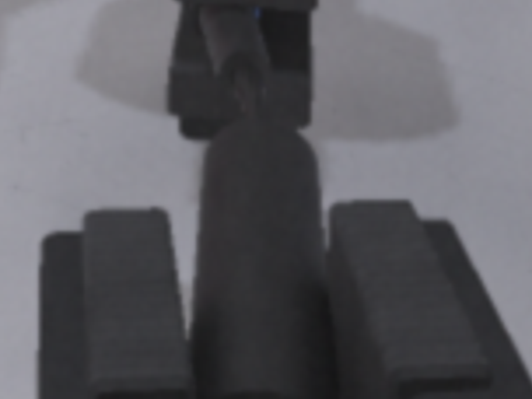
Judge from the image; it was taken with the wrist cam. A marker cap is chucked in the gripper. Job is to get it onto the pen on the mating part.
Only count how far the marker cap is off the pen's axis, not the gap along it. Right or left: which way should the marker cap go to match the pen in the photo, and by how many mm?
Right, 1.1 mm
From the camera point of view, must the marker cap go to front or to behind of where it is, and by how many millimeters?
To behind, 1.6 mm
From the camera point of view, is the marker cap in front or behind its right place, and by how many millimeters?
In front, 1.6 mm
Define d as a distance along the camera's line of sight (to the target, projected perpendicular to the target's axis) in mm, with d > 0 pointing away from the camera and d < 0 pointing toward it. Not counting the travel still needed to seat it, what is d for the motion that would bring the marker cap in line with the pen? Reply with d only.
1.6
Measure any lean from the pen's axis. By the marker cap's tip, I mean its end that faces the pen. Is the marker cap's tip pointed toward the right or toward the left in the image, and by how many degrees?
Toward the right, 9°
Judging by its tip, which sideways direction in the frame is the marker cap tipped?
Right
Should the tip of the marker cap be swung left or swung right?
It should be swung left.
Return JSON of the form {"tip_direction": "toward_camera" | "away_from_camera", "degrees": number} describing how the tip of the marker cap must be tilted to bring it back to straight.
{"tip_direction": "toward_camera", "degrees": 3}
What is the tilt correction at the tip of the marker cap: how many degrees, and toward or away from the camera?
3° toward the camera
